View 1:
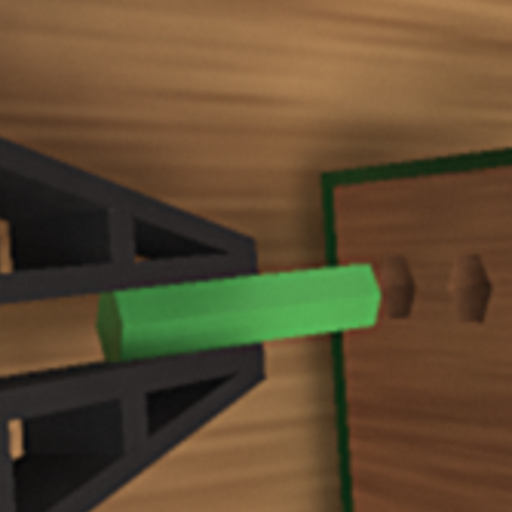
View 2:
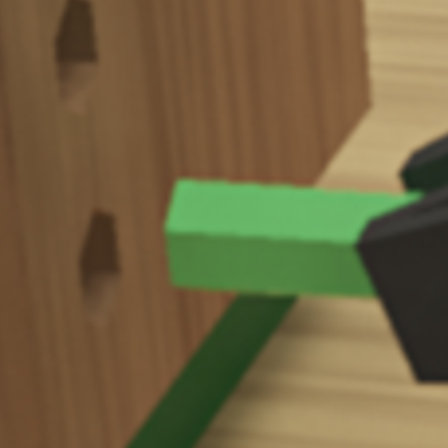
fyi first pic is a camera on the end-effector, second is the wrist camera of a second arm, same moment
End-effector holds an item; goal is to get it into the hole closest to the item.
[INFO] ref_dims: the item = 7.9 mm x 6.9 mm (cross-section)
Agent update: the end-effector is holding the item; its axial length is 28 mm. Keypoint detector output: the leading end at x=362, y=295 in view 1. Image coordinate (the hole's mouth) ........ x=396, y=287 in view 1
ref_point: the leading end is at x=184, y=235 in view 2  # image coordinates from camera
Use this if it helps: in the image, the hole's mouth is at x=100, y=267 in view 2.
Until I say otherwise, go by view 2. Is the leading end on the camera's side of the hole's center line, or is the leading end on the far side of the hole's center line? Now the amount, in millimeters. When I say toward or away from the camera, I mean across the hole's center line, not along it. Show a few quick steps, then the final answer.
View 2: leading end at x=184, y=235, hole at x=100, y=267
View 1: leading end at x=362, y=295, hole at x=396, y=287
Let g be the gap along the axis, d the offset away from view 2's camera, and s the offset downward in view 2
s ≈ -2.5 mm
In view 2 it looks 5.4 mm out along the axis: 0.94 g + 0.33 d = 5.4
In view 1 it looks 0.4 mm across the axis (down is positive): 0.88 d - 0.48 s = 0.4
Solving: g = 6.1 mm, d = -0.9 mm
So: camera's side, 0.9 mm
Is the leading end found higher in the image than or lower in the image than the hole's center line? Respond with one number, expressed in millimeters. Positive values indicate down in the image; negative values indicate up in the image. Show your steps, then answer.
Leading end at x=184, y=235, hole at x=100, y=267
Gap along the axis ≈ 6.0 mm
Pushed straight in, it lands at x=97, y=229
Its miss has a component of 37.5 px up in the image
Scale that way ≈ 15.04 px/mm
Offset = 37.5 / 15.04 = 2.5 mm
So: -2.5
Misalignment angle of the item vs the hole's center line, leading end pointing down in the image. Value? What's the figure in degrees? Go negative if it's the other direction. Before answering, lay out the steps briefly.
Leading end at x=184, y=235
10 mm back along its center line: x=329, y=244
If it were straight, that would be at x=329, y=244
The difference has a component of 0.0 px up in the image
At about 15.2 px/mm, that's 0.0 / 15.2 = 0.0 mm
Its tail end leans asin(0.0 / 10) = 0° that way
So: 0
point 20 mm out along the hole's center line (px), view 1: x=234, y=307
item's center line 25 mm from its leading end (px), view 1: x=139, y=322
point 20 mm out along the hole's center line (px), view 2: x=389, y=285
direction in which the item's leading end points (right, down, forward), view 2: [-0.99, -0.08, 0.15]
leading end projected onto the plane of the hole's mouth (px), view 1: x=408, y=289
